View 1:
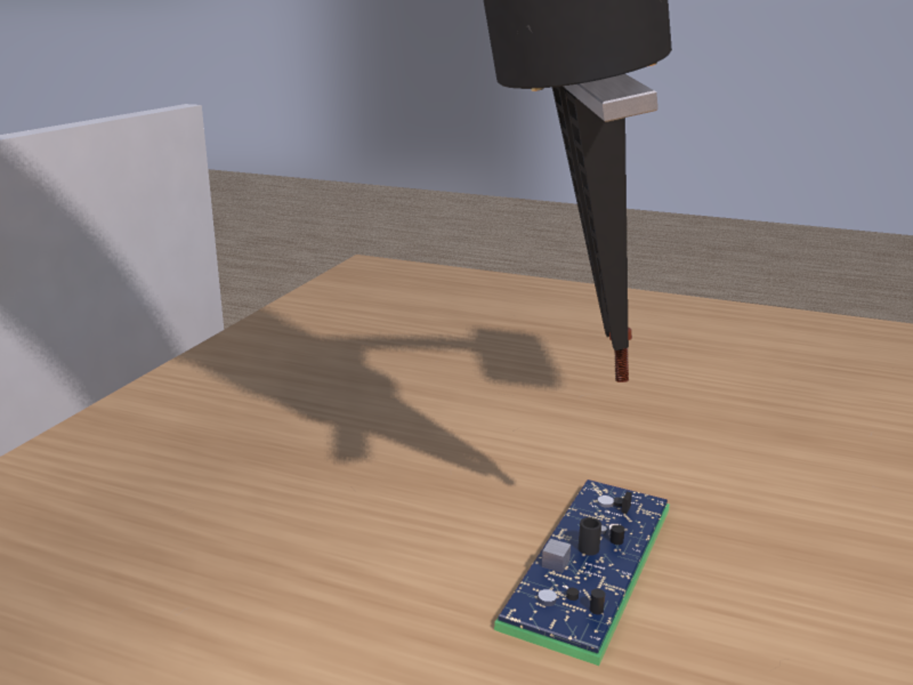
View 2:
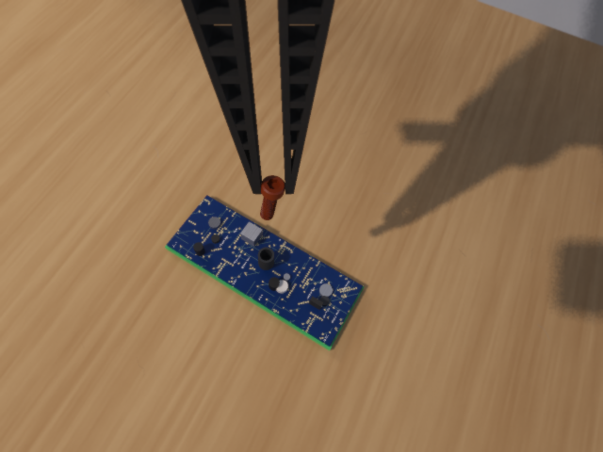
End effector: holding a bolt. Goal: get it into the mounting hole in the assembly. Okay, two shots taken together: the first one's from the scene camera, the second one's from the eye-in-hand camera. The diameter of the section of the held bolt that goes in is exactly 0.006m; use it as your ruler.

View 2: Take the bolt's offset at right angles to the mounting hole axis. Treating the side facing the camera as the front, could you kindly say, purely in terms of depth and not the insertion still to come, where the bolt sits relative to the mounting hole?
In front of it
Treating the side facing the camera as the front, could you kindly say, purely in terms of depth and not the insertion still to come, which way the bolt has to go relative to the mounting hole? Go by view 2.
Toward the back
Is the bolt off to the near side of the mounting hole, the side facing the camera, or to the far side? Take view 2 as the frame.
near
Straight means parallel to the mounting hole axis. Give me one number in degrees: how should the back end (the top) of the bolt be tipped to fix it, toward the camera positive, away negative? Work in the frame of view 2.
+5°
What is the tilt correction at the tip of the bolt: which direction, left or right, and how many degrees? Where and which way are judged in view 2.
Right, 7°
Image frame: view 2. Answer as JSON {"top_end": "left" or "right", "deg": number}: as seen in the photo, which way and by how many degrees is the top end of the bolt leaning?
{"top_end": "right", "deg": 7}
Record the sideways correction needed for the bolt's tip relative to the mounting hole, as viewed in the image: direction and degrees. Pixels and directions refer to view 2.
Right, 7°
